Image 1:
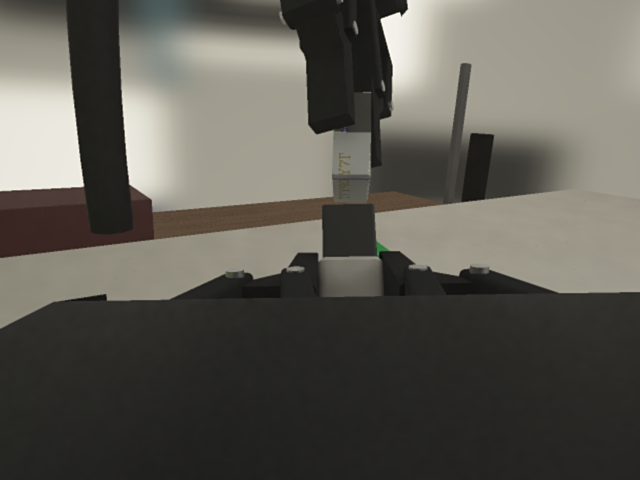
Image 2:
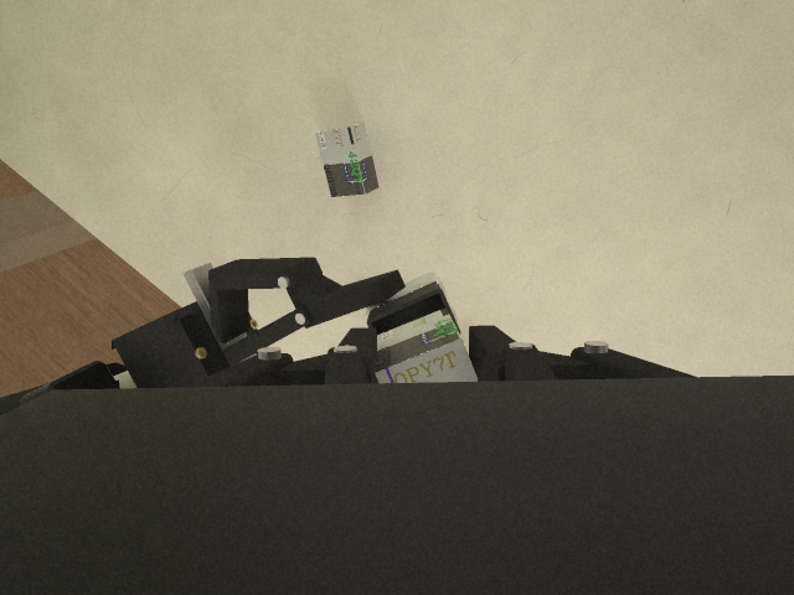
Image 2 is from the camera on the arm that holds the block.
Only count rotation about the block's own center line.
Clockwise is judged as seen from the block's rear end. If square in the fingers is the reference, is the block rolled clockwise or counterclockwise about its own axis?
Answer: counterclockwise
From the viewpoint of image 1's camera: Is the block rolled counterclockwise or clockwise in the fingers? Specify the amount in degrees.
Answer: 21° clockwise
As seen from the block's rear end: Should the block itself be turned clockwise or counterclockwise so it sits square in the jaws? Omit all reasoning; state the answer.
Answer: clockwise
